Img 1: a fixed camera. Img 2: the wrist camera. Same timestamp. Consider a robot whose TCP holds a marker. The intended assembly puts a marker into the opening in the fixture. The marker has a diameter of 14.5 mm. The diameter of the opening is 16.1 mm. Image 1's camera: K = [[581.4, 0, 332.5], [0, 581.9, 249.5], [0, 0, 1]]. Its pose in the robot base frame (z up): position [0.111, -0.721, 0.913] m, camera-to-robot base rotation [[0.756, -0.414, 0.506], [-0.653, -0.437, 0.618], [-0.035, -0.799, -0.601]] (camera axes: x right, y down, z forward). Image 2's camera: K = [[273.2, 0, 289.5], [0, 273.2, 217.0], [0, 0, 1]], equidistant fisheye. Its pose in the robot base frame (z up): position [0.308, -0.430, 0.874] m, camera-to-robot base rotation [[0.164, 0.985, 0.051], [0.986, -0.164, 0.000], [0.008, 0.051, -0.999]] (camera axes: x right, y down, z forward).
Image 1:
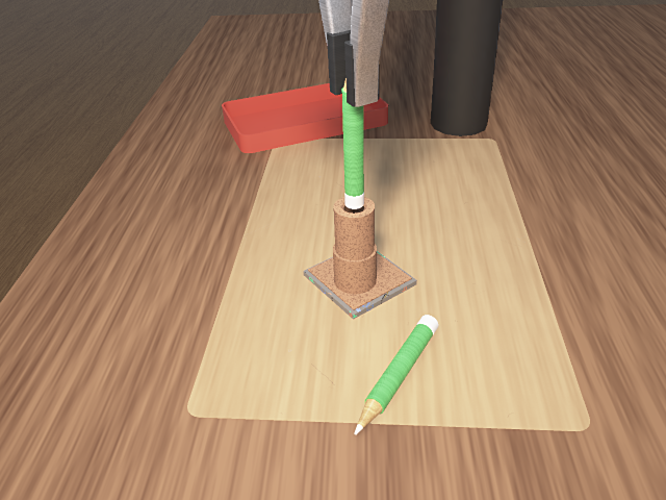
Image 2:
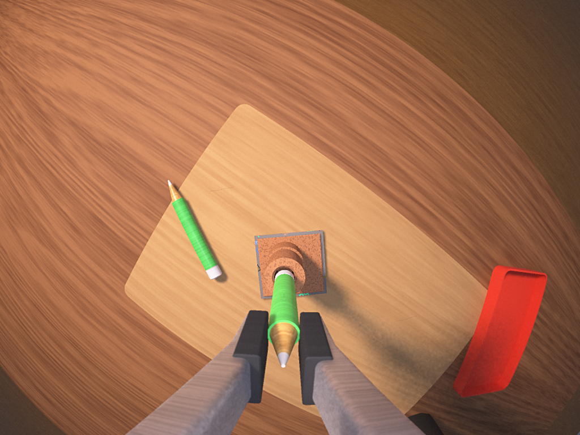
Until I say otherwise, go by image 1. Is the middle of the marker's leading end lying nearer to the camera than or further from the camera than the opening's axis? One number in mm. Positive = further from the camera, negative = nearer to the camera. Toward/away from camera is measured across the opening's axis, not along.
0.3
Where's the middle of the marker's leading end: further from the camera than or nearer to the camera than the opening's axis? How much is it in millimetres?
0.3 mm further
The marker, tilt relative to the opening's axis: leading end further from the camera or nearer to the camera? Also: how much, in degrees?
0 degrees
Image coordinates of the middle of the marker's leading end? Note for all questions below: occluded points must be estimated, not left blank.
(354, 204)
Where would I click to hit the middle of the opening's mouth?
(354, 206)
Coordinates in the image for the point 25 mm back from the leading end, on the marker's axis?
(354, 176)
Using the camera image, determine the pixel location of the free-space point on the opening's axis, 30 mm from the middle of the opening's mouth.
(353, 171)
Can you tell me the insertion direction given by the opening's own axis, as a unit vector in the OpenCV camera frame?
[0.03, 0.80, 0.60]
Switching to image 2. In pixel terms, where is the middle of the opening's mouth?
(284, 277)
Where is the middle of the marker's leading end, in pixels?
(284, 278)
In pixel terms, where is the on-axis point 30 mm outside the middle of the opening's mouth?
(284, 290)
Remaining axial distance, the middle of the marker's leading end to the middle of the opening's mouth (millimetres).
1.1 mm
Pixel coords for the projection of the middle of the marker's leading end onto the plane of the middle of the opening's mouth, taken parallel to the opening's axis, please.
(284, 278)
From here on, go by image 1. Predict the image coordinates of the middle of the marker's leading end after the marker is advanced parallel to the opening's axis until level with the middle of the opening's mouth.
(354, 206)
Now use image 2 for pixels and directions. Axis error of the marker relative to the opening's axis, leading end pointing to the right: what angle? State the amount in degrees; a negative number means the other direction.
0
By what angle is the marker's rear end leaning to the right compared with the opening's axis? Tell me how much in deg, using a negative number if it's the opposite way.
0
